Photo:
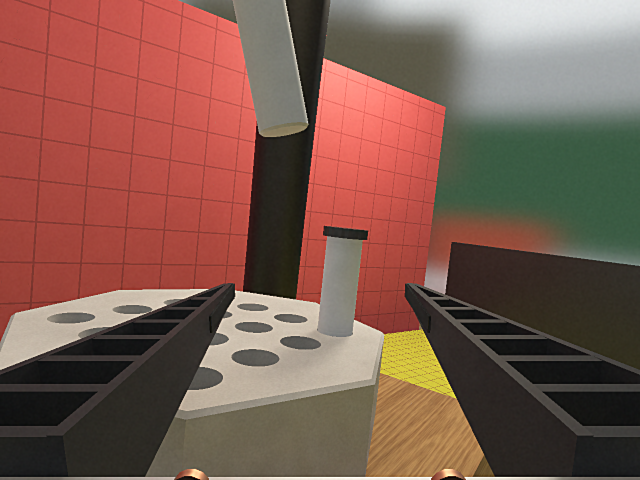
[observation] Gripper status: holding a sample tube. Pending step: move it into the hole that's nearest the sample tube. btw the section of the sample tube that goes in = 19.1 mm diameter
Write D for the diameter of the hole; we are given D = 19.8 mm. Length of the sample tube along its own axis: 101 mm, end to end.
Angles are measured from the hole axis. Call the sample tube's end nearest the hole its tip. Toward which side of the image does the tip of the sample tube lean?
Right
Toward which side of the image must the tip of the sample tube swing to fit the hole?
Left
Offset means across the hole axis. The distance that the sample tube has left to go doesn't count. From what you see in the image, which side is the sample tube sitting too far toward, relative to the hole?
The right
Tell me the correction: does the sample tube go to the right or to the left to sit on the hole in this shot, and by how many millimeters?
To the left, 3 millimeters
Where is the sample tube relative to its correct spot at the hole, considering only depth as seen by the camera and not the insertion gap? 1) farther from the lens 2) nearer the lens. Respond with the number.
2
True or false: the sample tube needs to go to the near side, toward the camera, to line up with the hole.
False
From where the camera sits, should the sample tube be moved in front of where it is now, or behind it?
behind
